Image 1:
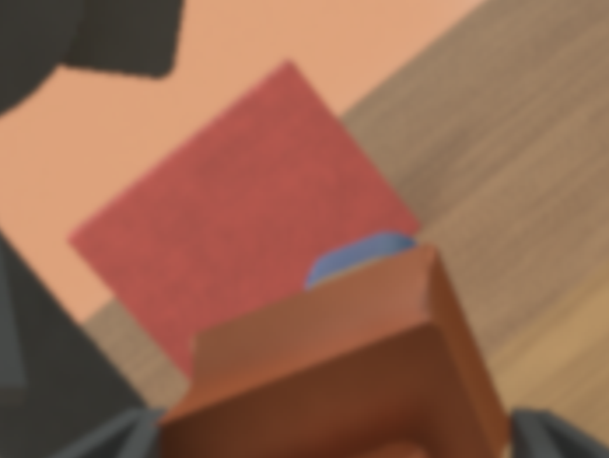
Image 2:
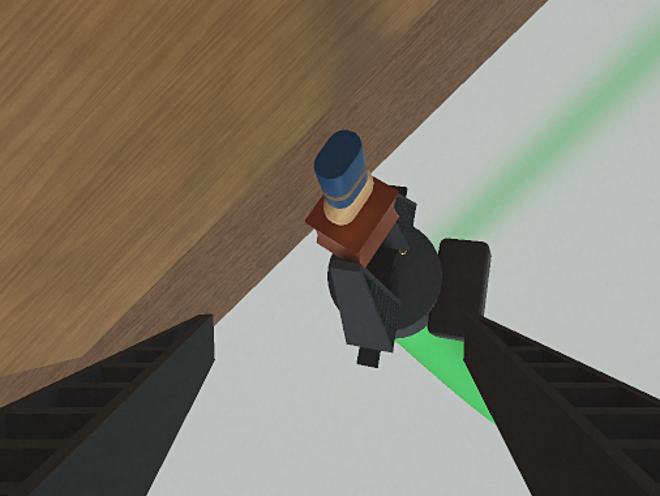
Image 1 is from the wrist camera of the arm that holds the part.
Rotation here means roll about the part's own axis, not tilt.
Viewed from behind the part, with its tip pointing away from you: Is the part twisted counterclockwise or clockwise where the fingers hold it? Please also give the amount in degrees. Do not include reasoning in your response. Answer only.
23 deg counterclockwise
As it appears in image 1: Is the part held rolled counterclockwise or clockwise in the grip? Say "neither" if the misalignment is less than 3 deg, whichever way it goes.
Counterclockwise
